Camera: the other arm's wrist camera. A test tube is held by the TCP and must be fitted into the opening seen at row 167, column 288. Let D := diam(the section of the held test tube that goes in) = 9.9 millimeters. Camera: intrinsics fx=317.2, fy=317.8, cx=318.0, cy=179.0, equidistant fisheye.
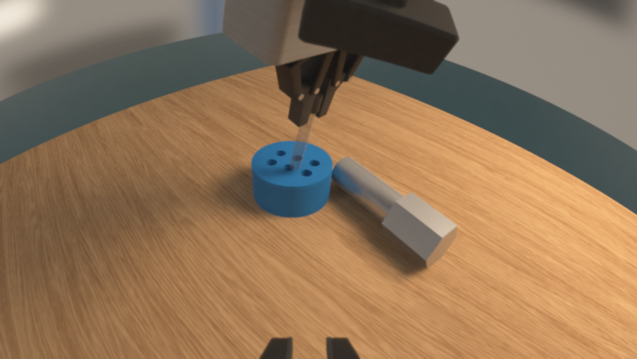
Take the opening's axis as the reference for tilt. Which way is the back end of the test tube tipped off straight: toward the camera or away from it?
The back end is tipped toward the camera.
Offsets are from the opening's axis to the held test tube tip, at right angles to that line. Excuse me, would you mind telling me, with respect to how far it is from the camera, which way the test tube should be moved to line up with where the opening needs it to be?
Farther from the camera
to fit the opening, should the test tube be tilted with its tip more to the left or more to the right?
right
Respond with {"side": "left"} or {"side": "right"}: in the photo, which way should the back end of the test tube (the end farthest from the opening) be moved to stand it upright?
{"side": "left"}
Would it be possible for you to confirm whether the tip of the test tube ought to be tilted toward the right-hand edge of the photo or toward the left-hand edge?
It ought to be tilted toward the right-hand edge.
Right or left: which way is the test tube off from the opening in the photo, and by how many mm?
Right, 5.6 mm
